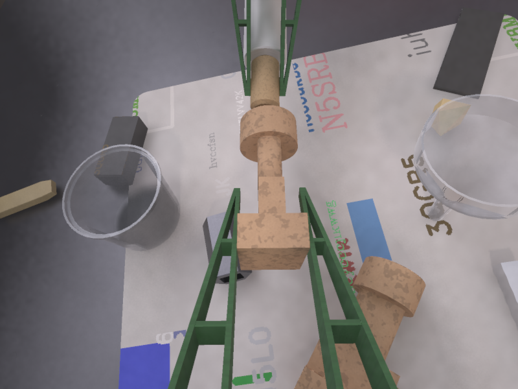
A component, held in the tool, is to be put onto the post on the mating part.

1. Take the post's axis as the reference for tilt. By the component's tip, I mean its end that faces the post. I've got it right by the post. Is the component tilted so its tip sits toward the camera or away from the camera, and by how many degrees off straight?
Tip away from the camera, 10°

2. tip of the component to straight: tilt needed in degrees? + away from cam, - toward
-10°

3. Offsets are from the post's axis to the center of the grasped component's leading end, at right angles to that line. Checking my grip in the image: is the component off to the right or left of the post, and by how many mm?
Right, 1.5 mm

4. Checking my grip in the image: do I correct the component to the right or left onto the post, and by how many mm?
Left, 1.5 mm

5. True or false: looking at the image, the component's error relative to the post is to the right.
True
